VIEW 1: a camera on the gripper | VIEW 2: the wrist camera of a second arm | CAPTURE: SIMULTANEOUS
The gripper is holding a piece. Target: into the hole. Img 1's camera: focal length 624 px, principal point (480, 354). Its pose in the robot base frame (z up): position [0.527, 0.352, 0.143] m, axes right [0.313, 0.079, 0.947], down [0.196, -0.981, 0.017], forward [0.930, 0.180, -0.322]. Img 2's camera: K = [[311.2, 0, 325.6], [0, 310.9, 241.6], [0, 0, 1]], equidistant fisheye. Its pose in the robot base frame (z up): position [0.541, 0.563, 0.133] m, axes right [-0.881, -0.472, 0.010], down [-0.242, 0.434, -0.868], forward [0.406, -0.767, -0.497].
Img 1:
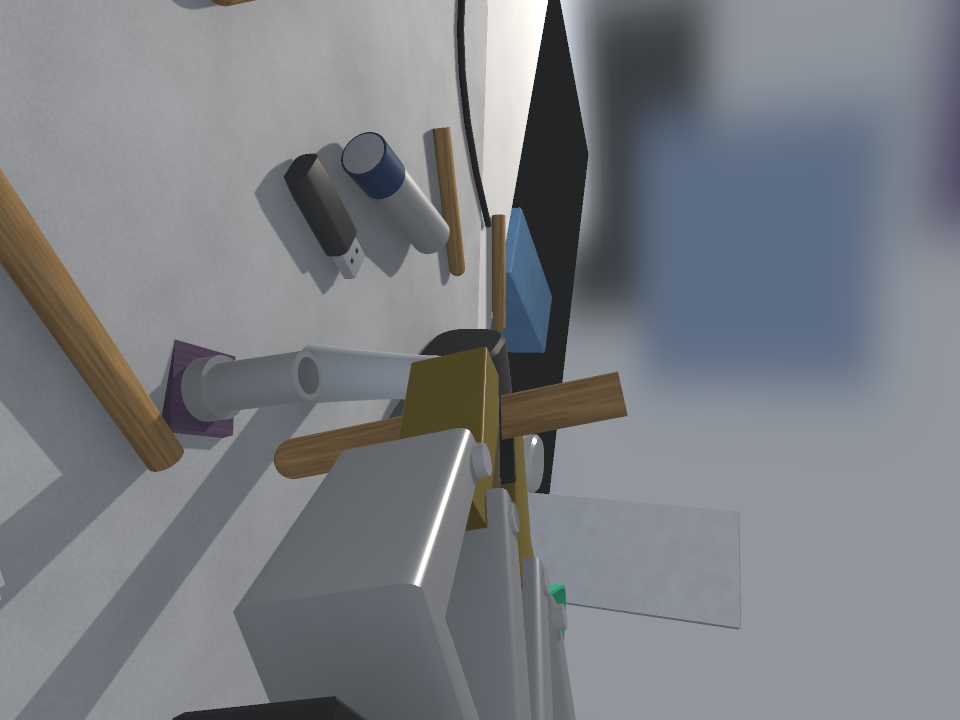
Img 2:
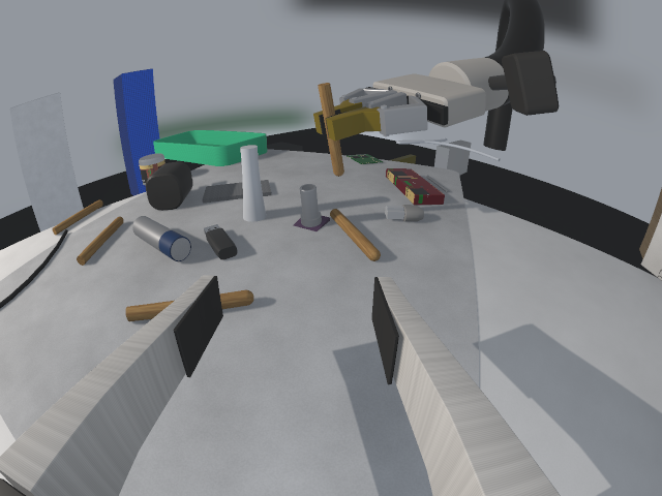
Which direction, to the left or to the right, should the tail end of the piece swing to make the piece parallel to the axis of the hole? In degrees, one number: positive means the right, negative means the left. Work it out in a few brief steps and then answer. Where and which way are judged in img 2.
Tip at (339, 175)
50 mm back along its center line: (329, 116)
If it were straight, that would be at (336, 114)
The difference has a component of 7.4 px to the left
At about 1.4 px/mm, that's 7.4 / 1.4 = 5.3 mm
Its tail end leans asin(5.3 / 50) = 6° that way, so its tip points to the right
So: 6
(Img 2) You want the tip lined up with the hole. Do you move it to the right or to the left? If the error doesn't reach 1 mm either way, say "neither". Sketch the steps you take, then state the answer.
Tip at (339, 175), hole at (307, 187)
Gap along the axis ≈ 2.9 mm
Pushed straight in, it lands at (339, 178)
Its miss has a component of 32.3 px to the right
Scale that way ≈ 1.29 px/mm
Offset = 32.3 / 1.29 = 25.0 mm
So: left
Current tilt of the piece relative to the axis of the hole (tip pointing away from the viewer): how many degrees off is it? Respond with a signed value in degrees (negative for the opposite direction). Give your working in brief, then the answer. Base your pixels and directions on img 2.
If it were straight, the piece would be seen about 65° from end-on
It's seen about 62° from end-on
Its tail end leans 65 - 62 = 3° toward the viewer, so its tip points away from the viewer
So: 3
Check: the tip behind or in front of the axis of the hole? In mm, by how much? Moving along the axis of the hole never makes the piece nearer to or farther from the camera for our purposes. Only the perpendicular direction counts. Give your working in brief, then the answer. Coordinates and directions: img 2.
Img 2: tip at (339, 175), hole at (307, 187)
Img 1: tip at (277, 461), hole at (308, 375)
Let g be the gap along the axis, d the offset away from img 2's camera, and s the offset to the right in img 2
s ≈ 25.1 mm
In img 2 it looks 6.8 mm out along the axis: 0.89 g + 0.45 d - 0.03 s = 6.8
In img 1 it looks 17.4 mm across the axis (down is positive): 0.96 d + 0.28 s = 17.4
Solving: g = 3.0 mm, d = 10.8 mm
So: behind, 10.8 mm
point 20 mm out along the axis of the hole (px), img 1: (381, 365)
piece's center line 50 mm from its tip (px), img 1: (501, 417)
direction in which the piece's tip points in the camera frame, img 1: [-0.96, 0.21, 0.21]
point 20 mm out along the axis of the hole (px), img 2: (305, 163)
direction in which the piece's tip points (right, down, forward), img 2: [0.16, 0.75, 0.64]
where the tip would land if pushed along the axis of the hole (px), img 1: (265, 463)
